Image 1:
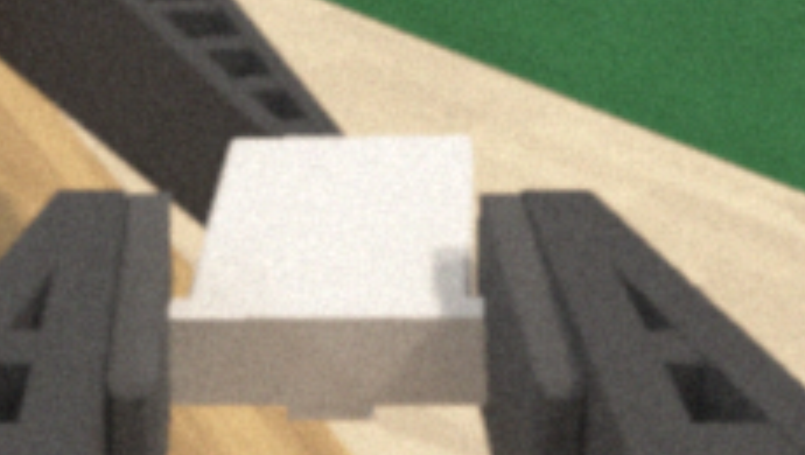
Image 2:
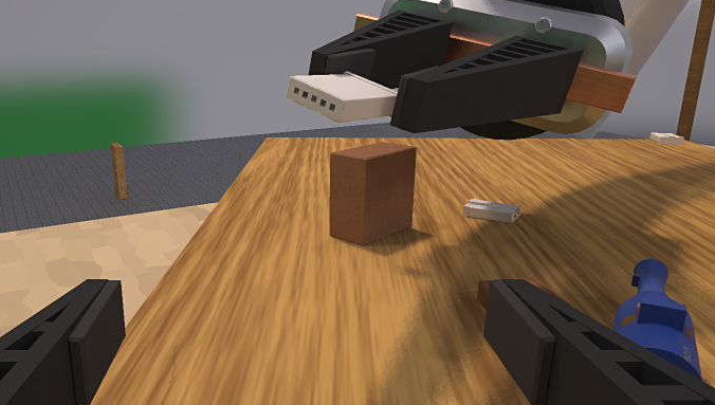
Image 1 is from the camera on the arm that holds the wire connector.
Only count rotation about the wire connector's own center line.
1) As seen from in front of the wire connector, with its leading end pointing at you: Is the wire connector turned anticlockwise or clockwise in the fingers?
clockwise

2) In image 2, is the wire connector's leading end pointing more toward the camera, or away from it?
toward

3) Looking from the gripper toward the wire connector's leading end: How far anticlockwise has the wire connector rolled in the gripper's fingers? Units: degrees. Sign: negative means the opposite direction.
4

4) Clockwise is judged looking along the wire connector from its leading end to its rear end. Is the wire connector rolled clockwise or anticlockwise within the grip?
clockwise

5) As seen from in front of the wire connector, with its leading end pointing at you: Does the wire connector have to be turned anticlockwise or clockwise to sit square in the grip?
anticlockwise
